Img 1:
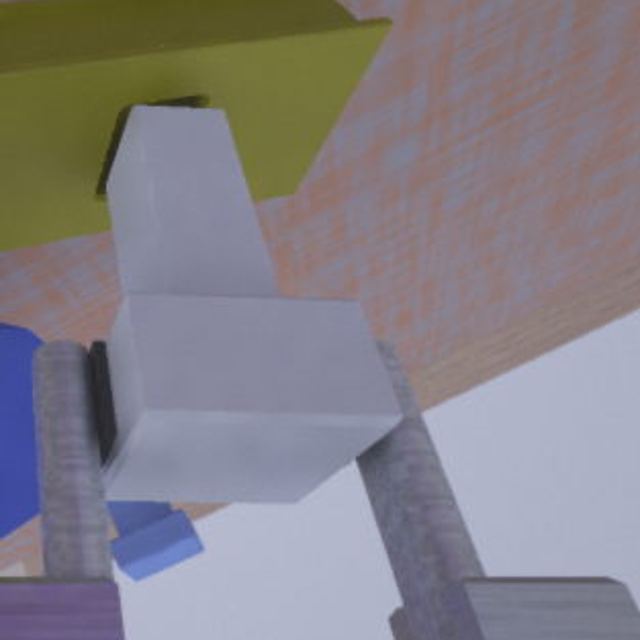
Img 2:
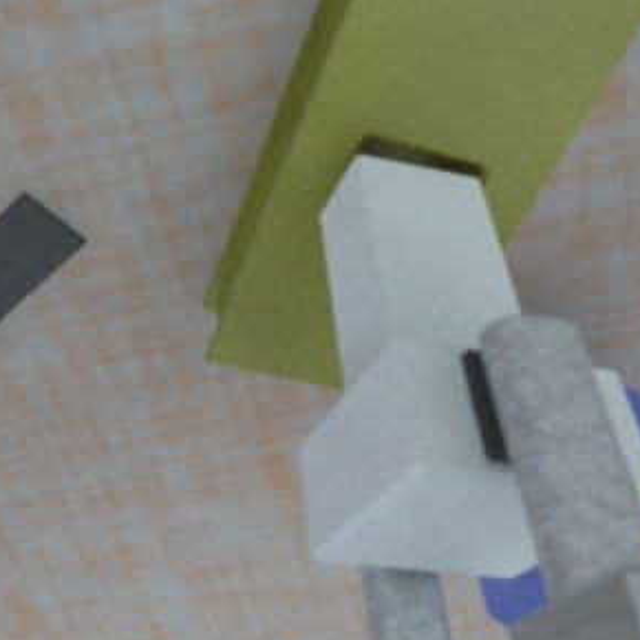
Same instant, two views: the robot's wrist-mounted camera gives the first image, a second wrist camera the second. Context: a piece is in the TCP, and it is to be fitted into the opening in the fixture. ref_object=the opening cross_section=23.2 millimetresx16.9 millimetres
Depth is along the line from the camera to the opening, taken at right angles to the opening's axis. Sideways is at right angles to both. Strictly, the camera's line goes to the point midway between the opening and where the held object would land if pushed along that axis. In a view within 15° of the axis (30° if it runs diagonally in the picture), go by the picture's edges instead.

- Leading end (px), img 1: (161, 151)
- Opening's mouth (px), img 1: (149, 150)
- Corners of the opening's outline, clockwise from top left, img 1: (123, 109), (206, 97), (170, 185), (96, 199)
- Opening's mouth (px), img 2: (406, 194)
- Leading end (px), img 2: (397, 199)
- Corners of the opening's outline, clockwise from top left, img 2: (365, 136), (487, 170), (444, 247), (328, 218)
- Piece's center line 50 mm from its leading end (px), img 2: (459, 473)
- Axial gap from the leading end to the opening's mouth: 3.3 mm
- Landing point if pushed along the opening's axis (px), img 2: (393, 190)
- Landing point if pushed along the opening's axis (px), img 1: (153, 139)
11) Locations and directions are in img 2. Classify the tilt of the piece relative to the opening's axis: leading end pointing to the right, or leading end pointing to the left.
Right
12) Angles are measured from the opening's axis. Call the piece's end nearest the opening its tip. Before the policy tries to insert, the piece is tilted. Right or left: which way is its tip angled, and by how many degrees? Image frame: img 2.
Right, 9.3 degrees
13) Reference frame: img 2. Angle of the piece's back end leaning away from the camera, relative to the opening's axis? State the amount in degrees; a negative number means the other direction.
15.1
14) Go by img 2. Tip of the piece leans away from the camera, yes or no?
No
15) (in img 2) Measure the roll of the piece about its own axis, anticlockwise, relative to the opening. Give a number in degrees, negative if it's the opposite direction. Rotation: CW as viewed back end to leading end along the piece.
1.6
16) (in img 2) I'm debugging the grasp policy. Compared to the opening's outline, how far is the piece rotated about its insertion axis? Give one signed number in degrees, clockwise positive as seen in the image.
-1.6°
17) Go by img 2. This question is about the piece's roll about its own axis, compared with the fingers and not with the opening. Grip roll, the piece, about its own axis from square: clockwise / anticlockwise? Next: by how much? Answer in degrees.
Clockwise, 3.8 degrees
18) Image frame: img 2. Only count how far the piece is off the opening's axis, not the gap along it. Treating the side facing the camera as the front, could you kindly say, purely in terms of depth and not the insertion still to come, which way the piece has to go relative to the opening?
Toward the back
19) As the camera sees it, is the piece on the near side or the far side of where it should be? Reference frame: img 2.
the near side
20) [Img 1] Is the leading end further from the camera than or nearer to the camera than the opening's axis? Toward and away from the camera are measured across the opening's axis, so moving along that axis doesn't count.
Nearer
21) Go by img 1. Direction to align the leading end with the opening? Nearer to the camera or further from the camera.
Further
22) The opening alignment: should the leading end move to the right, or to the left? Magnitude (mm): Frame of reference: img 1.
Left, 1.8 mm
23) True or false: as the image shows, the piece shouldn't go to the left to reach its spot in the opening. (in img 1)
False
